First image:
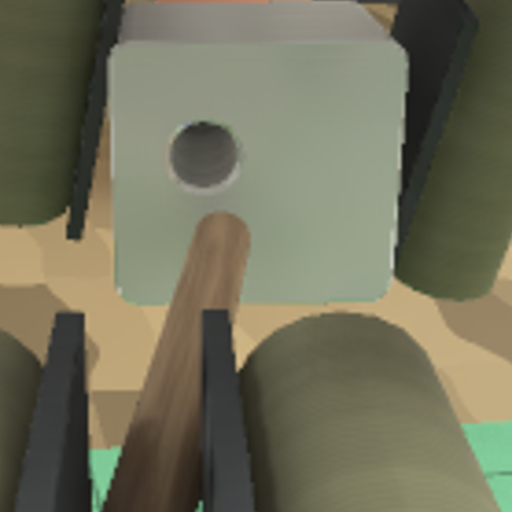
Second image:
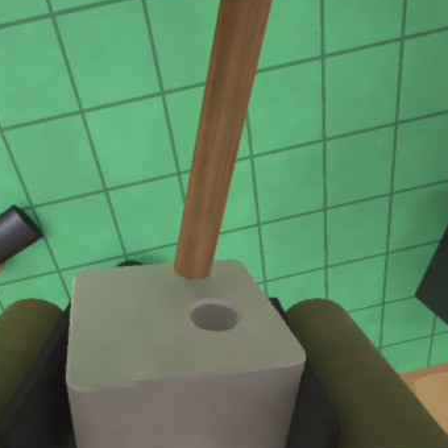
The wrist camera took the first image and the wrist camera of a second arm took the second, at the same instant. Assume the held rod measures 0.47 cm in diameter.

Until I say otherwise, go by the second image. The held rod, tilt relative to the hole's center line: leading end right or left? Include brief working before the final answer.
Leading end at (191, 272)
20 mm back along its center line: (226, 99)
If it were straight, that would be at (198, 97)
The difference has a component of 27.4 px right
At about 9.97 px/mm, that's 27.4 / 9.97 = 2.7 mm
Its back end leans asin(2.7 / 20) = 8° that way, so its leading end points left
=> Left
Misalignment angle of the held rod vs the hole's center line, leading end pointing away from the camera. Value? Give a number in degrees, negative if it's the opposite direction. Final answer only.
-2
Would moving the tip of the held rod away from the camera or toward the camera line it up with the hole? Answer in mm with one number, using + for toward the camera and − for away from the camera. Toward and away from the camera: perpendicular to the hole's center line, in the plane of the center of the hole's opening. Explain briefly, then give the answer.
The second image: leading end at (191, 272), hole at (214, 313)
The first image: leading end at (222, 237), hole at (203, 157)
Let g be the gap along the axis, d the offset away from the second image's camera, and s the offset to the right in the second image
s ≈ -3.0 mm
In the second image it looks 4.9 mm out along the axis: 0.82 g + 0.57 d + 0.02 s = 4.9
In the first image it looks 6.6 mm out along the axis: 0.3 g + 0.89 d - 0.35 s = 6.6
Solving: g = 2.2 mm, d = 5.5 mm
=> 5.5
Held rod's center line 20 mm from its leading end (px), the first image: (193, 345)
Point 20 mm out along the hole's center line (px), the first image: (213, 248)
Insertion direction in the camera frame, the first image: [-0.03, -0.39, 0.92]
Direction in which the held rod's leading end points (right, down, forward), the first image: [0.11, -0.38, 0.92]
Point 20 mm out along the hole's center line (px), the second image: (229, 131)
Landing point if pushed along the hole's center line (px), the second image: (190, 287)
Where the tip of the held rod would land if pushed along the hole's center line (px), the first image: (221, 227)
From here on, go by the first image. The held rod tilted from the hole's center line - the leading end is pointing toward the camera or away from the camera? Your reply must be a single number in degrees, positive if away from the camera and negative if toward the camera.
1
